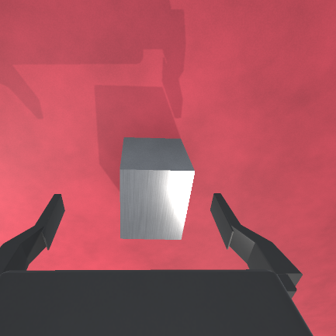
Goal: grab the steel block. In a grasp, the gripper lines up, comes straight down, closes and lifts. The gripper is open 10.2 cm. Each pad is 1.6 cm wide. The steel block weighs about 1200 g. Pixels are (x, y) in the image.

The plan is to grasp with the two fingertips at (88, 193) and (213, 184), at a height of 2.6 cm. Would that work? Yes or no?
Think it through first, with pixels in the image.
Way in: clear.
The fingers overlap it by 1.6 cm from their tips.
Width at the pads: 5.1 cm
Once gripped, the pads press on it about 5° from head-on.
Weight: about 1200 g
Center of mass: (151, 187), 0.3 cm horizontally from the middle of where it's gripped
The pads can hold that.
Answer: Yes
